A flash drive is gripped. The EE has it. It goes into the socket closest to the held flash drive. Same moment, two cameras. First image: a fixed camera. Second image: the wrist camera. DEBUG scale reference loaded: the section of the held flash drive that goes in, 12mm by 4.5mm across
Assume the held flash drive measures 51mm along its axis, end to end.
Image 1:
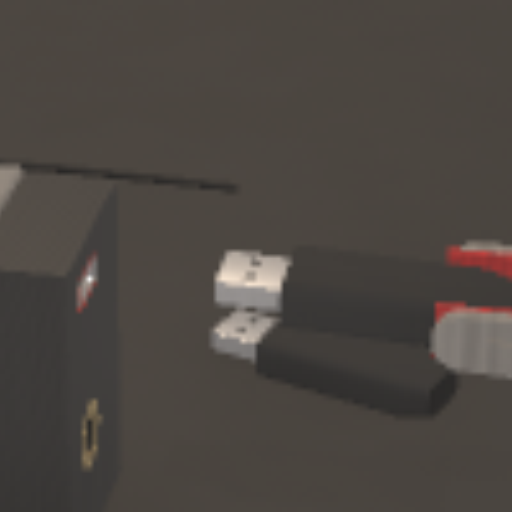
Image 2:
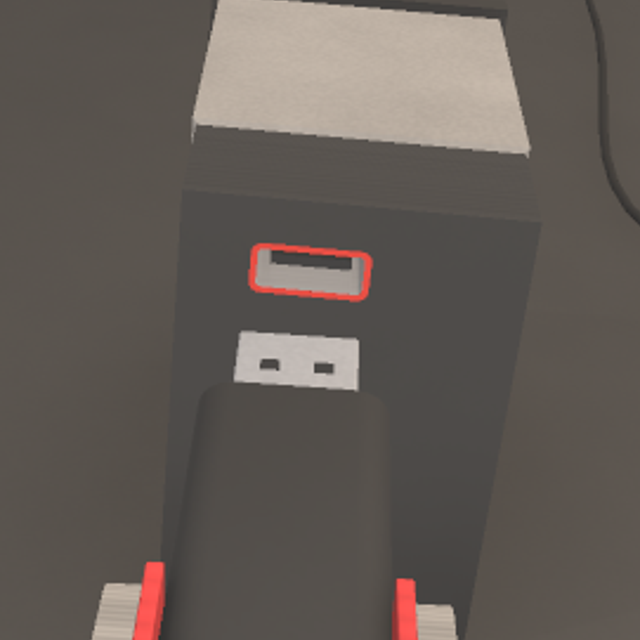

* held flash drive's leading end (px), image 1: (220, 276)
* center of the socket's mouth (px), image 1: (86, 282)
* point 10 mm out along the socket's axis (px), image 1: (140, 288)
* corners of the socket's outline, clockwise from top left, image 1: (94, 255), (94, 279), (79, 310), (78, 286)
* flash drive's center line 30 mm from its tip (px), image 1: (391, 298)
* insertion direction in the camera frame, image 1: [-0.93, -0.07, 0.37]
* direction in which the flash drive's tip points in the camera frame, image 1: [-0.93, -0.10, 0.37]
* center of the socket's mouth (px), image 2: (310, 272)
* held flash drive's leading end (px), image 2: (298, 352)
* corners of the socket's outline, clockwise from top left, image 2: (258, 248), (365, 258), (361, 295), (254, 285)
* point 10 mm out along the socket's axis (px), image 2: (307, 316)
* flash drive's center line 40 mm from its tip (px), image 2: (276, 637)
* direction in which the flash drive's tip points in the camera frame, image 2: [0.07, -0.50, 0.86]
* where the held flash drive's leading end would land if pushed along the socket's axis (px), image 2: (304, 236)
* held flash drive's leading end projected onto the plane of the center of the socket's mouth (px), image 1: (84, 262)
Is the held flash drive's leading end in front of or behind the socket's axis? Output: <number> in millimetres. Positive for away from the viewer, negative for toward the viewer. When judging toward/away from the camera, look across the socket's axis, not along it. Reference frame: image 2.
-4.8
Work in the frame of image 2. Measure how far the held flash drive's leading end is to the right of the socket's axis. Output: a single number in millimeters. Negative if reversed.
-0.8
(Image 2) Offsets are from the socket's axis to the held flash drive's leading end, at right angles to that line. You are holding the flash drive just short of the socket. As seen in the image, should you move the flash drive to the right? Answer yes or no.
Yes
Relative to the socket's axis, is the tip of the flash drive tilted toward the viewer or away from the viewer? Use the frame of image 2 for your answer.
toward
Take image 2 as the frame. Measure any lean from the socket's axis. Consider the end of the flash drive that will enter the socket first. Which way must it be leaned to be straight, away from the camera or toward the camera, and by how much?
Away from the camera, 2°
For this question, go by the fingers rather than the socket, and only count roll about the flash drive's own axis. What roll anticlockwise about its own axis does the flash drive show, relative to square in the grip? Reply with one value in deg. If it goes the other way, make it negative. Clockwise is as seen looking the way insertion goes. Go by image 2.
0
